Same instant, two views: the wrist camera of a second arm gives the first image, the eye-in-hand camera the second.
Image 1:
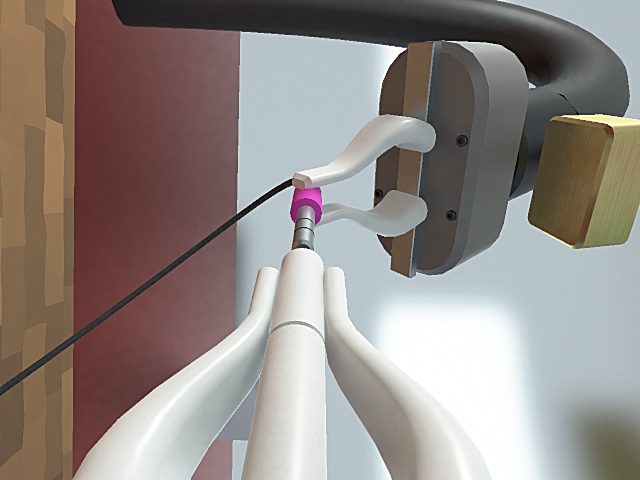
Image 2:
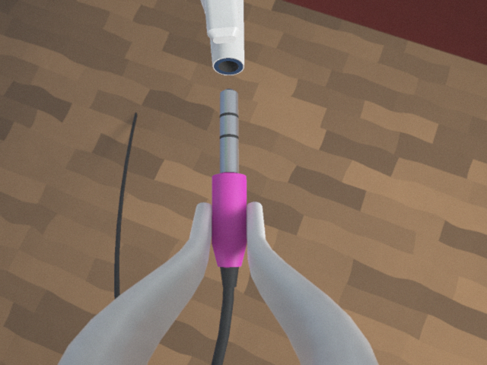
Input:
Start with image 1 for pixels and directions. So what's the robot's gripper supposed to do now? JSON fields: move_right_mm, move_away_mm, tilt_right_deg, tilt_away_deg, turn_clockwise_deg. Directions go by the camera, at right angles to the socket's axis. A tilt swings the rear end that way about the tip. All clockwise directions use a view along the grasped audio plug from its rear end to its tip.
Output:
{"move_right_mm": 0.3, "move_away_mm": 0.1, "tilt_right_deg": 0, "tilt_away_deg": 0, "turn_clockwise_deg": 0}
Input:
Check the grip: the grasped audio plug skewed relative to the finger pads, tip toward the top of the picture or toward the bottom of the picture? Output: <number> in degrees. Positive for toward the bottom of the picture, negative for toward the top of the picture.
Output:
0
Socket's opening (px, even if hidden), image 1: (302, 267)
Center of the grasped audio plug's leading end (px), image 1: (302, 251)
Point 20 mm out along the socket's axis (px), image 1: (304, 236)
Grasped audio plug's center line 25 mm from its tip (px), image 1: (305, 218)
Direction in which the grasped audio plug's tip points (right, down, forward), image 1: [0.00, 0.41, -0.91]
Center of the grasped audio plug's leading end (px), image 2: (228, 91)
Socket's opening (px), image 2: (228, 66)
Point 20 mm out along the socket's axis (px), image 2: (228, 120)
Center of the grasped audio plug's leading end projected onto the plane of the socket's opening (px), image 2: (228, 67)
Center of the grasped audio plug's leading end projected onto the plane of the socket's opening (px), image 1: (301, 266)
